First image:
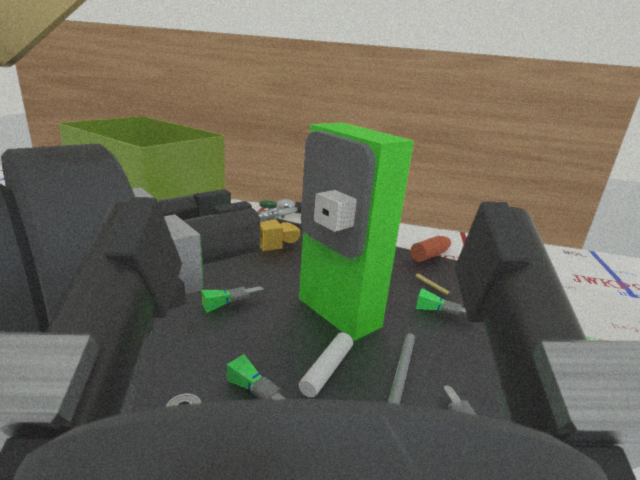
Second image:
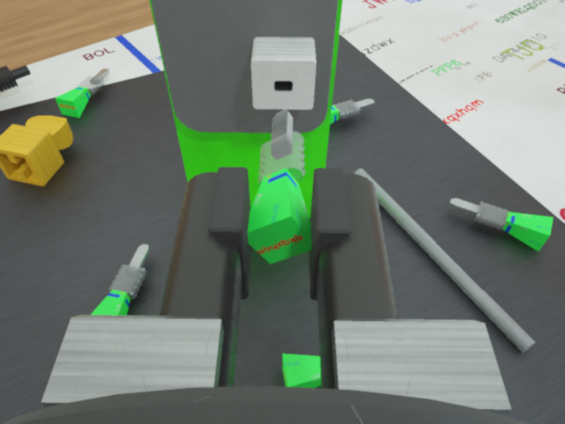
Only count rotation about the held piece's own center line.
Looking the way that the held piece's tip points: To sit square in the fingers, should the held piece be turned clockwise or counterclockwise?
Clockwise

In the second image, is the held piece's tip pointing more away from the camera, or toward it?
Away
